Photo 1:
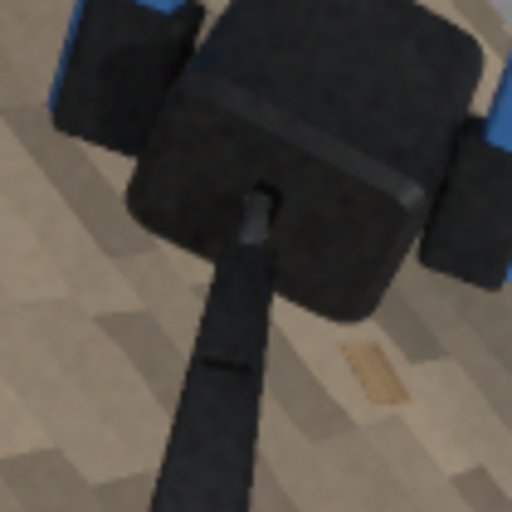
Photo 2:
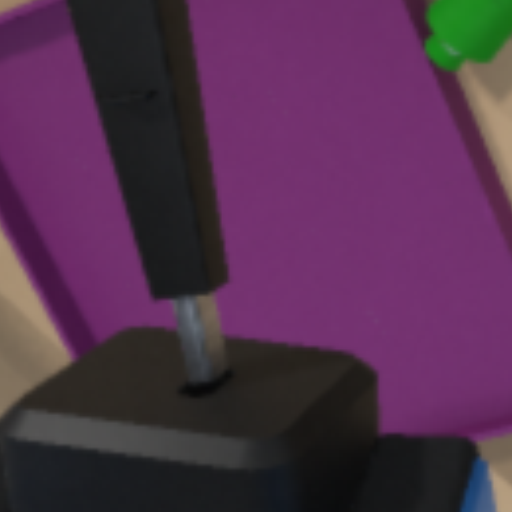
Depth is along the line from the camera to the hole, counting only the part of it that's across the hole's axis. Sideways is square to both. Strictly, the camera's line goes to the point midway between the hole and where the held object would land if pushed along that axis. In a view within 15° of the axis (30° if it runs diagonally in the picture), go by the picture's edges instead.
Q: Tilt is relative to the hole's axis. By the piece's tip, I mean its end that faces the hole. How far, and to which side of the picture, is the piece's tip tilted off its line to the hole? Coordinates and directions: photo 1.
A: 11° to the left
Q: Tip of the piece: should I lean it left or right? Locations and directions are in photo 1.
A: Right.
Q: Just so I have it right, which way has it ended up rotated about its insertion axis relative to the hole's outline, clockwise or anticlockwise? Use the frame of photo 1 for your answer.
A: Anticlockwise
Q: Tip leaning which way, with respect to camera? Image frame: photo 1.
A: Toward the camera.
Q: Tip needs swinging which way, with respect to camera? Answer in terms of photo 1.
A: Away from the camera.
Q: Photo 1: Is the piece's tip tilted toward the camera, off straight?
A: Yes.
